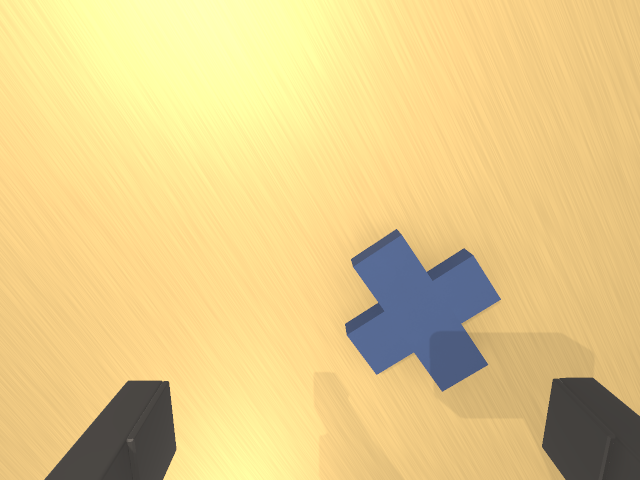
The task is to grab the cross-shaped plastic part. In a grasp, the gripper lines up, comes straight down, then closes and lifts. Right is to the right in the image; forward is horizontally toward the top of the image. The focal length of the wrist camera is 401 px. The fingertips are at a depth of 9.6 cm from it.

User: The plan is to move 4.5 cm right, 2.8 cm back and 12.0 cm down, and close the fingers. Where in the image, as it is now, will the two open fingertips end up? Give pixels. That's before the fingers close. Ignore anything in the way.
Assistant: [337, 311] and [500, 310]

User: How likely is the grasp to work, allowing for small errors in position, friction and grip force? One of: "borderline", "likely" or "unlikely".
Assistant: likely

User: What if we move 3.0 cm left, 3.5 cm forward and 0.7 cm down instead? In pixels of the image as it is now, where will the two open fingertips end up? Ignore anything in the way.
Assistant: [43, 267] and [423, 265]

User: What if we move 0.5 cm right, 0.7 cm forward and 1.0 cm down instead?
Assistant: [203, 366] and [547, 363]

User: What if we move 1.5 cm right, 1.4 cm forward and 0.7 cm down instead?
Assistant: [237, 347] and [599, 345]
